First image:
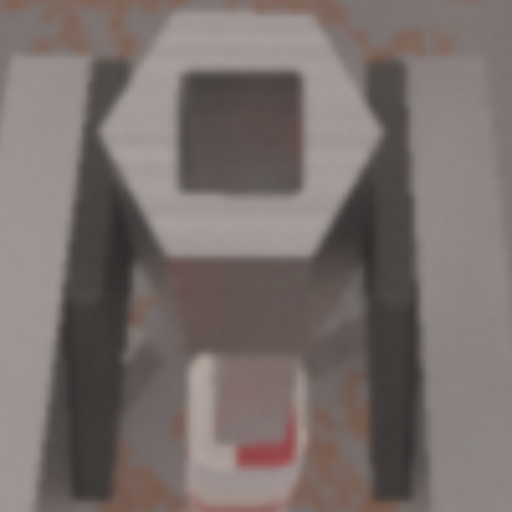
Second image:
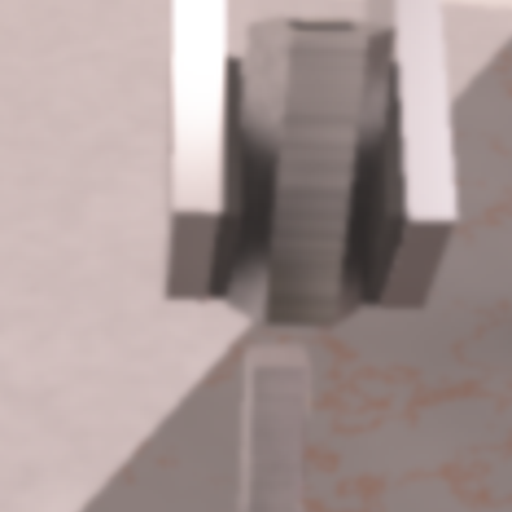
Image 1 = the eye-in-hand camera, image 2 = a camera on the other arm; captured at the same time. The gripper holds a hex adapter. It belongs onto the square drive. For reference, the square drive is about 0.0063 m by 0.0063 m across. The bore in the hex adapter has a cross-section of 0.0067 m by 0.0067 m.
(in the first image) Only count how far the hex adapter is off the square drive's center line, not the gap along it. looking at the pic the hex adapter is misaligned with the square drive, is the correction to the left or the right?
to the right
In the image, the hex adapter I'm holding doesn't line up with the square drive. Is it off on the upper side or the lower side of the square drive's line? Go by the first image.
lower
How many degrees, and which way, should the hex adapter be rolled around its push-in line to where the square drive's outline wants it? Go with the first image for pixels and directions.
2.8° counterclockwise.
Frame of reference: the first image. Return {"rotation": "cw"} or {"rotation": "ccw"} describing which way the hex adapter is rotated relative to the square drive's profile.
{"rotation": "cw"}
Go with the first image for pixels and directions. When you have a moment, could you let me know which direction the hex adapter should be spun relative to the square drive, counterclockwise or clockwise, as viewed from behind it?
Counterclockwise
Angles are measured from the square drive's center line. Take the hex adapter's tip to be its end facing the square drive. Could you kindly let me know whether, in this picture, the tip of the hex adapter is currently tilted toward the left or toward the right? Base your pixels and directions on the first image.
The tip is tilted toward the right.
